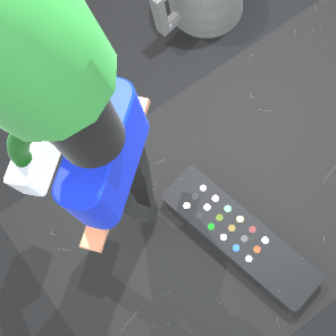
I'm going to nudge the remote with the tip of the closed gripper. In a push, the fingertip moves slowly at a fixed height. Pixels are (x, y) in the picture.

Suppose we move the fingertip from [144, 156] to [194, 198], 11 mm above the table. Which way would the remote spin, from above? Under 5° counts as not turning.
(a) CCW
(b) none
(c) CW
b
